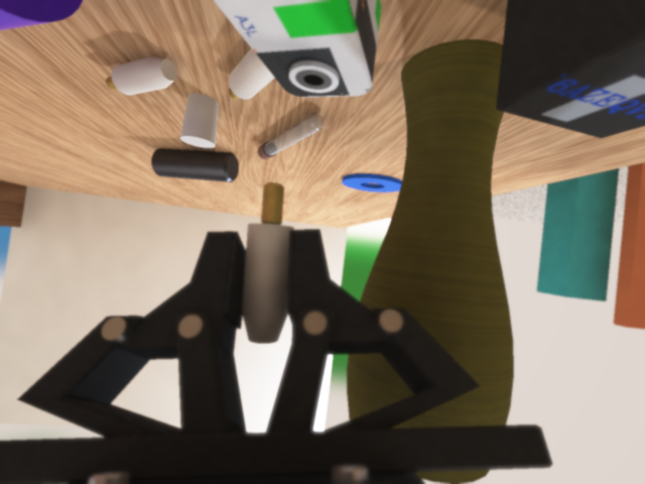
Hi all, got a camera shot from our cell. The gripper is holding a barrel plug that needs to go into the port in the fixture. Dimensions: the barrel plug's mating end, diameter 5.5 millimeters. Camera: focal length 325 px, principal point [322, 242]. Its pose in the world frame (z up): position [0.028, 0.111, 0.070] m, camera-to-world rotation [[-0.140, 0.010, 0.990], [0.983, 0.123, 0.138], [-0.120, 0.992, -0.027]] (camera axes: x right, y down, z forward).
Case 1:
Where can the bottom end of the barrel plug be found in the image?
[274, 183]
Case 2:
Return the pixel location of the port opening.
[313, 80]
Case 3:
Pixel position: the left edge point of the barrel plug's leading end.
[266, 183]
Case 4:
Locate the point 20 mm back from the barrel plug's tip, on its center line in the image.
[268, 260]
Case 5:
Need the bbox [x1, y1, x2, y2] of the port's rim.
[303, 74, 324, 85]
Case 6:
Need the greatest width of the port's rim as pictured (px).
21
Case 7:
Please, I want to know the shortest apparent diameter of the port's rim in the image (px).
11
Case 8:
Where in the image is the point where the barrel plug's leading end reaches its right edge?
[281, 184]
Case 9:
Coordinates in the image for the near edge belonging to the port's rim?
[314, 74]
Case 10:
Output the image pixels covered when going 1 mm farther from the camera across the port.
1.9
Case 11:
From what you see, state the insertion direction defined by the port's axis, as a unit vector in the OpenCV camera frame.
[0.12, -0.99, 0.03]
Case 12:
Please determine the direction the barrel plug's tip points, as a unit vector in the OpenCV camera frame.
[0.06, -1.00, 0.03]
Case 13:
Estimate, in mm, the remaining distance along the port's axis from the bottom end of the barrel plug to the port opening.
30.2 mm
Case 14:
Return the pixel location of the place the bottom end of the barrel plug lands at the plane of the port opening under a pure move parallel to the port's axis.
[288, 70]
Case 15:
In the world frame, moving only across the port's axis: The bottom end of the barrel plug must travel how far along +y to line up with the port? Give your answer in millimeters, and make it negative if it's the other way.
7.0
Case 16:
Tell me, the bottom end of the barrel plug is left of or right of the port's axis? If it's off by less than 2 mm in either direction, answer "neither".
Left
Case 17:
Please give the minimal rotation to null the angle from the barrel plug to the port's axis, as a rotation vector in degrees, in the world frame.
[3, 1, 0]
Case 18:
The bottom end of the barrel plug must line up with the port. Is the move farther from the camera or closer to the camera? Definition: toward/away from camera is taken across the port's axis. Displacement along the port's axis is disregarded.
Farther
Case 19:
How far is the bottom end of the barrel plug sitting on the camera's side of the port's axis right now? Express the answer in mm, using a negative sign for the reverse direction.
2.4
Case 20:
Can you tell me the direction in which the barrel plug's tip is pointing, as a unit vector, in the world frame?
[0.01, -0.06, -1.00]
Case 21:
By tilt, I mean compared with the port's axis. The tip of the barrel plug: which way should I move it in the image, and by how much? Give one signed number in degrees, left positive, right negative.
-3°
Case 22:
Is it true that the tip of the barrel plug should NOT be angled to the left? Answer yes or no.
yes
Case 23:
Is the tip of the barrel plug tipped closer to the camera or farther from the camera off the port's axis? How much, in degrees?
1° farther
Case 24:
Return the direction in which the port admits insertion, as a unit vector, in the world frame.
[0.00, 0.00, -1.00]
